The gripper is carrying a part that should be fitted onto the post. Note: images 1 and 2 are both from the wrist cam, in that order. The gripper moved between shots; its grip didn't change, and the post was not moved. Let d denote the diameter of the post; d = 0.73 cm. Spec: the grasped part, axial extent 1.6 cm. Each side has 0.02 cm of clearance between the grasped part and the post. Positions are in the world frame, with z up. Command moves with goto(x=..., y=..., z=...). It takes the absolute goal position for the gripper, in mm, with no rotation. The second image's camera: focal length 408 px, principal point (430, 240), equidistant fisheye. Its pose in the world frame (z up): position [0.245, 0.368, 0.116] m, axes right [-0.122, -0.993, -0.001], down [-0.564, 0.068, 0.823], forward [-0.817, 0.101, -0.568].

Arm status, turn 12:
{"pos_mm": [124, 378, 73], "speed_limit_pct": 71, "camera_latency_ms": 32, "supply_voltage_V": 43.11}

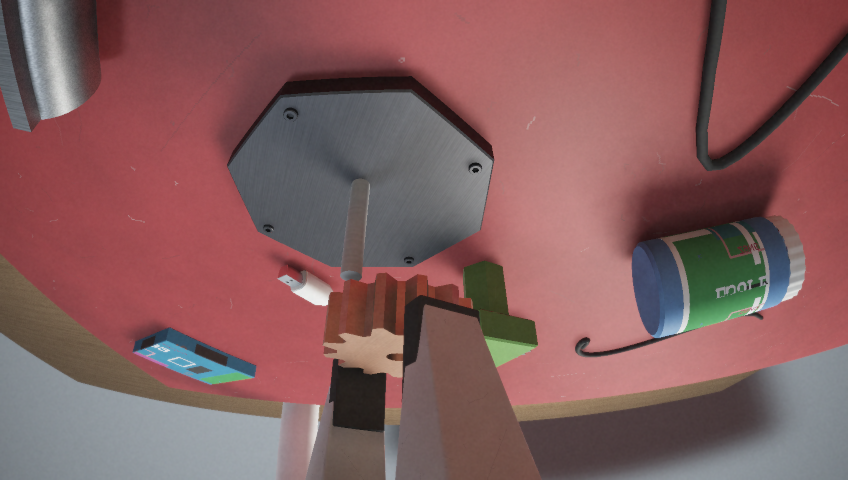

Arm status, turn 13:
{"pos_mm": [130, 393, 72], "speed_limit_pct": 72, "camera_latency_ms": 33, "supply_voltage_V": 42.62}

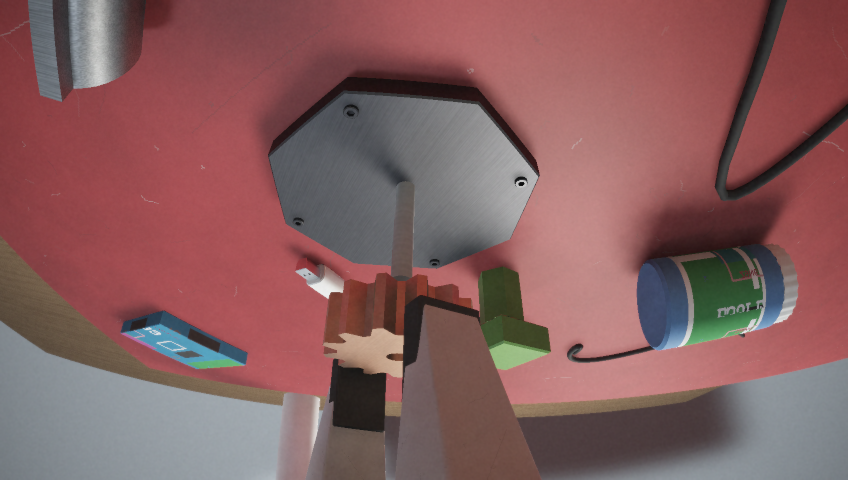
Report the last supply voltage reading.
42.62 V
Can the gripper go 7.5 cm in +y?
goto(x=130, y=468, z=72)
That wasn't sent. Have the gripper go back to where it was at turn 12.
goto(x=124, y=378, z=73)
